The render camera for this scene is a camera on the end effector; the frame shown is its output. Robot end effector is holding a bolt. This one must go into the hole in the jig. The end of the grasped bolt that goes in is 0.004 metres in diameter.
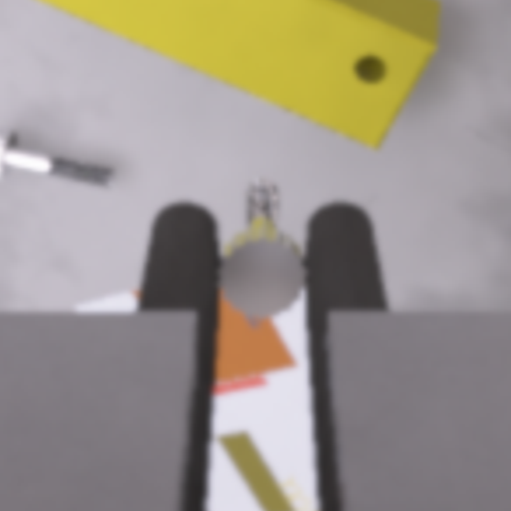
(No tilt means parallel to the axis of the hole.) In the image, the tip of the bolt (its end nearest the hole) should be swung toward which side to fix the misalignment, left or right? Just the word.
right
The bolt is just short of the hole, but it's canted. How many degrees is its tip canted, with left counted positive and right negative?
+7°
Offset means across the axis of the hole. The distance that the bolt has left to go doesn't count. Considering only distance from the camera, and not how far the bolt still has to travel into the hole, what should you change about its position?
Move it closer to the camera
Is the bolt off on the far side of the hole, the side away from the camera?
Yes
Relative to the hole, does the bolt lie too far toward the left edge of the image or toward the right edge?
It lies too far toward the left edge.
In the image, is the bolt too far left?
Yes
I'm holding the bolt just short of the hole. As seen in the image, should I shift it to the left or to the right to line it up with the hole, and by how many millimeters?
To the right, 10.8 mm
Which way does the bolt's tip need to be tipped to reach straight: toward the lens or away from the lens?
Toward the lens, by 16°.
